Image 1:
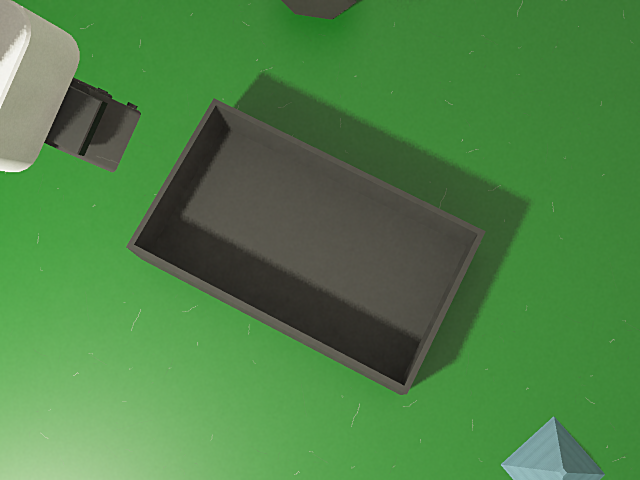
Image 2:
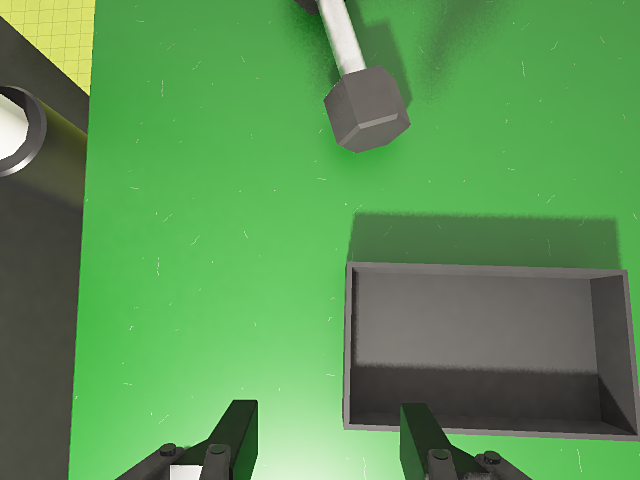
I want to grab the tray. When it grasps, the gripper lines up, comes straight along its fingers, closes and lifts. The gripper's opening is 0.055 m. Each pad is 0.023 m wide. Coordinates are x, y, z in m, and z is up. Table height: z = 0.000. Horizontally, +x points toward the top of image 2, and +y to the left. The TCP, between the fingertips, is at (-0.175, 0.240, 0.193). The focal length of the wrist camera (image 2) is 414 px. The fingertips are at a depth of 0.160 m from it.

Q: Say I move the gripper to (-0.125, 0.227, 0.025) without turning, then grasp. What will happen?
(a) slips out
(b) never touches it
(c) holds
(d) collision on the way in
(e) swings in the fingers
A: c
